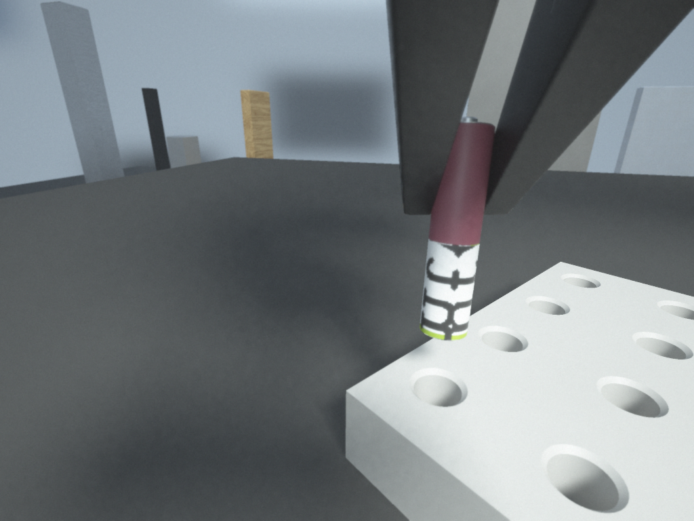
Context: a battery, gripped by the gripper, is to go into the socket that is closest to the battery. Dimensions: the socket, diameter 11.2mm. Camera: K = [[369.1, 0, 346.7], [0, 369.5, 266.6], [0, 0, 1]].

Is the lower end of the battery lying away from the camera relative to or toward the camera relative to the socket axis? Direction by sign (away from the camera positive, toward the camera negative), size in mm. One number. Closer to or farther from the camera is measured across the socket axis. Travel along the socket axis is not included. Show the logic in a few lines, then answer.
Tip at [442, 331], socket at [438, 386]
Gap along the axis ≈ 13.6 mm
Pushed straight in, it lands at [436, 380]
Its miss has a component of 5.6 px away from the camera
Scale that way ≈ 2.7 px/mm
Offset = 5.6 / 2.7 = 2.1 mm
Final answer: +2.1
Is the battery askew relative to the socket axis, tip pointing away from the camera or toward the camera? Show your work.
Tip at [442, 331]
30 mm back along its center line: [458, 197]
If it were straight, that would be at [459, 199]
The difference has a component of 4.0 px away from the camera
At about 0.99 px/mm, that's 4.0 / 0.99 = 4.0 mm
Its back end leans asin(4.0 / 30) = 8° that way, so its tip points toward the camera
Final answer: toward
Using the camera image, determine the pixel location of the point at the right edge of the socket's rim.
[462, 391]
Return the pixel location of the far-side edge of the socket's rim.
[439, 371]
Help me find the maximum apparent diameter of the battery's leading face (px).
46
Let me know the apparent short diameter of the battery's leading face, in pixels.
18
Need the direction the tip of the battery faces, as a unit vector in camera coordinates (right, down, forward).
[-0.04, 0.97, 0.26]
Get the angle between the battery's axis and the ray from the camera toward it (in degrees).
67
